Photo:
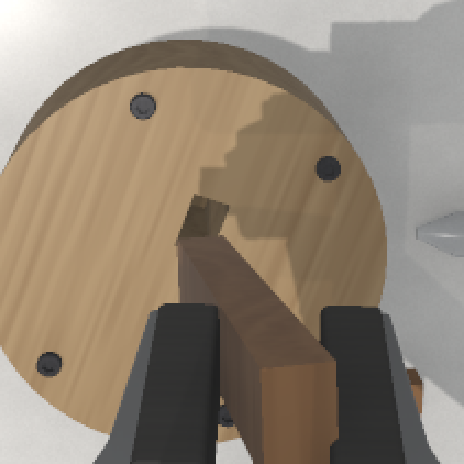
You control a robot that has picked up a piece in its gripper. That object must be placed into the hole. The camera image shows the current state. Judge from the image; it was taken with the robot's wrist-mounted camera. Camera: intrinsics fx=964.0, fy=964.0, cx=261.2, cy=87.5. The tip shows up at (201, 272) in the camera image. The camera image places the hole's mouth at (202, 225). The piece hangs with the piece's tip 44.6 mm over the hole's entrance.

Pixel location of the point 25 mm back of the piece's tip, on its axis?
(224, 307)
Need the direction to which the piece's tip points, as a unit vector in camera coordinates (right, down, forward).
[-0.21, -0.04, 0.98]
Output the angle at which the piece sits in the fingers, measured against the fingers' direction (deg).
25
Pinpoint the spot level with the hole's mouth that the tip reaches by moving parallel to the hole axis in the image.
(194, 193)
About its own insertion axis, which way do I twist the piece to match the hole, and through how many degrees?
Clockwise, through 21 degrees.
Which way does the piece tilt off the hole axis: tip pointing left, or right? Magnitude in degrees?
7 degrees left
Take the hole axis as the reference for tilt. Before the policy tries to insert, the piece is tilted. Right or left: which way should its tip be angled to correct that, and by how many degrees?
Right, 7 degrees
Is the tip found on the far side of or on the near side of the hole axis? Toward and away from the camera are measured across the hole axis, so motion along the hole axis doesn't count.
Near side
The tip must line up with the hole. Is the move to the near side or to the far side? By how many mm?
8.3 mm to the far side
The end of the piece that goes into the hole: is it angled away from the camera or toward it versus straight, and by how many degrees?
Away from the camera, 10°
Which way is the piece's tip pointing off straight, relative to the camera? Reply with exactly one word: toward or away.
away
